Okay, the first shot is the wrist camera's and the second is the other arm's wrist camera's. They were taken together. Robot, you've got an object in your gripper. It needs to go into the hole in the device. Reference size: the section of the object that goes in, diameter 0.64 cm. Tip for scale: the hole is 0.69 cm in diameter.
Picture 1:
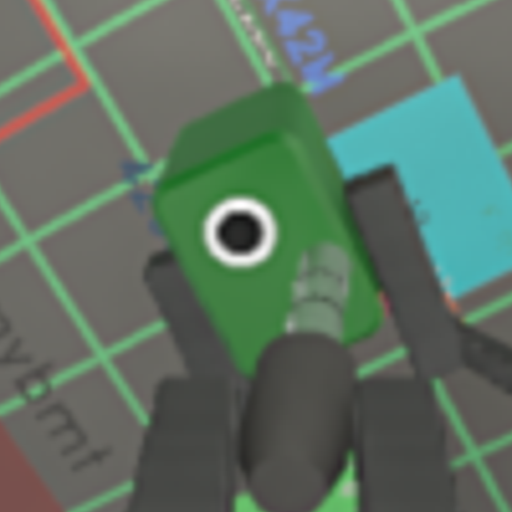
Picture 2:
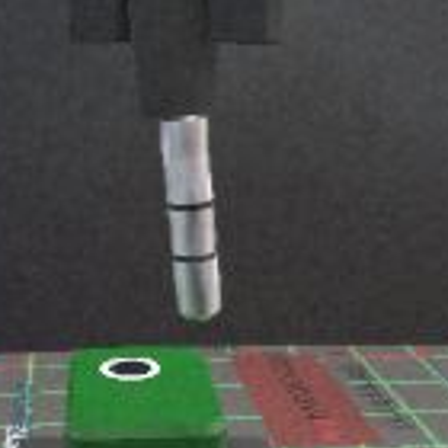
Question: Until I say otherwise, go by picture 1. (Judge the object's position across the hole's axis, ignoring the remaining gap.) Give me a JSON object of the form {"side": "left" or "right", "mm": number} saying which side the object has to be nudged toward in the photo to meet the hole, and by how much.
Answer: {"side": "left", "mm": 11}
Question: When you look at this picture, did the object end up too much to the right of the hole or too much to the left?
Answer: right
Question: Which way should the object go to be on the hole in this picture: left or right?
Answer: left
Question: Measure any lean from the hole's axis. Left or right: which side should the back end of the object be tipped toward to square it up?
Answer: Right
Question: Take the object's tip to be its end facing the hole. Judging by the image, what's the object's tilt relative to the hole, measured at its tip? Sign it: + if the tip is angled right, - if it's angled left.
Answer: 4°
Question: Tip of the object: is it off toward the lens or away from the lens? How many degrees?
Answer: Toward the lens, 5°
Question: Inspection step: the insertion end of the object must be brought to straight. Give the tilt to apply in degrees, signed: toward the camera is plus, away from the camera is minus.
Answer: -5°
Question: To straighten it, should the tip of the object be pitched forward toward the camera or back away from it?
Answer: The tip should be pitched back away from the camera.
